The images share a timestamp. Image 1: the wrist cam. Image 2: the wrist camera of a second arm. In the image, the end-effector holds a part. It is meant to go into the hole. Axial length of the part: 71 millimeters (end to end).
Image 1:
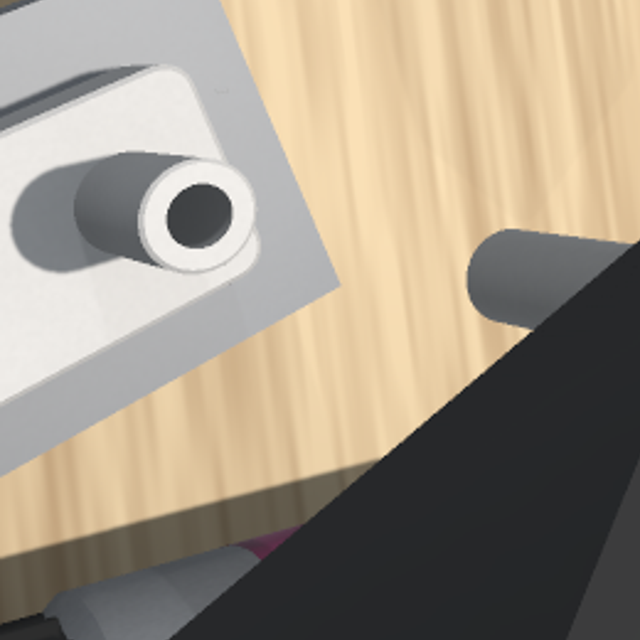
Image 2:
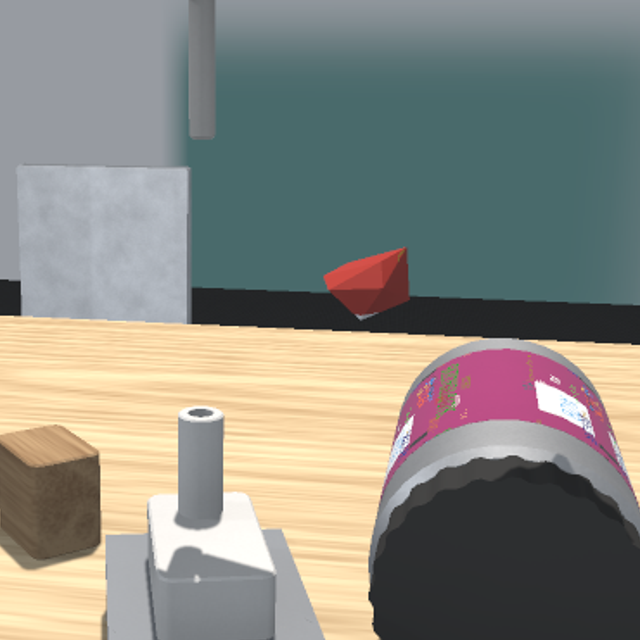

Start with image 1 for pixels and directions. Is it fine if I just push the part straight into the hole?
Yes. It's lined up and straight, so slide it straight in.
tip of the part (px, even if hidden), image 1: (503, 274)
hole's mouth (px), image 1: (200, 216)
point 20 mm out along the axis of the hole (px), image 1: (276, 230)
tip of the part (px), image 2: (202, 138)
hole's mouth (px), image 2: (200, 412)
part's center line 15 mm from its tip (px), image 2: (202, 65)
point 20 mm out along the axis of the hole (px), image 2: (201, 325)
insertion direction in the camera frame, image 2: [0.00, 0.97, 0.24]
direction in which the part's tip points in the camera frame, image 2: [0.00, 0.97, 0.24]
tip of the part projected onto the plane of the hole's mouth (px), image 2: (201, 412)
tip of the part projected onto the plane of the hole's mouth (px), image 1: (199, 217)
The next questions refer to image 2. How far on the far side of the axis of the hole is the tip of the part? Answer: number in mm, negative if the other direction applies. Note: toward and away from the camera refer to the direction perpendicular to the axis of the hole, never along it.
-0.1
